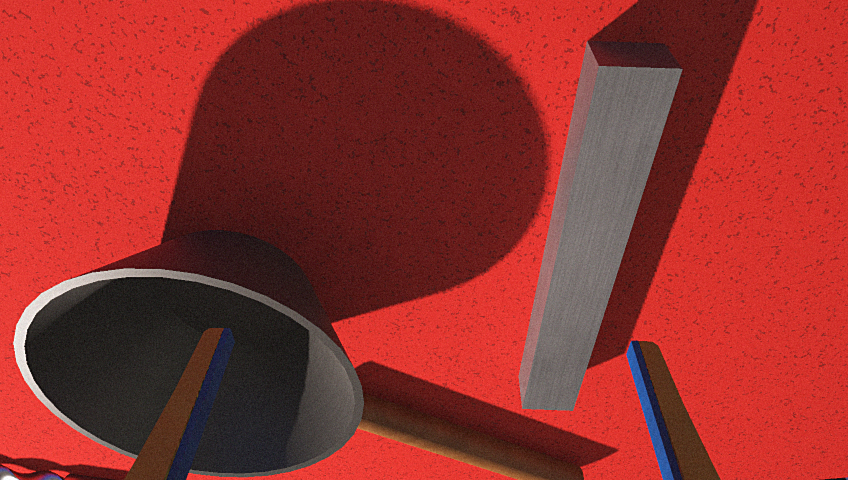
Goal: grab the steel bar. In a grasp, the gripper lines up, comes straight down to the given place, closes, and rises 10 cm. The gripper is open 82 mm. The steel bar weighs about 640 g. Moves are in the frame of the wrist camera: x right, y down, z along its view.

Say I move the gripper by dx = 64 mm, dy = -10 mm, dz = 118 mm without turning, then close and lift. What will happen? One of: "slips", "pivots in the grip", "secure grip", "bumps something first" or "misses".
secure grip

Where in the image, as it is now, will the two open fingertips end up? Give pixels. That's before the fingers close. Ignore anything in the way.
(482, 262) and (684, 268)

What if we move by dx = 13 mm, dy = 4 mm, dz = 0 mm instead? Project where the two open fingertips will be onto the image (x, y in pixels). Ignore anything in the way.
(297, 352) and (692, 364)

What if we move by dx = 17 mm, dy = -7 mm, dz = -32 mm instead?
(273, 322) and (809, 339)

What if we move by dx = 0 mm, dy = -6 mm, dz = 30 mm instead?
(272, 291) and (589, 301)

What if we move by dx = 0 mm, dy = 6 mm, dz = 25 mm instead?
(265, 341) and (594, 352)

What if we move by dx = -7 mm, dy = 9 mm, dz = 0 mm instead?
(200, 377) and (595, 390)
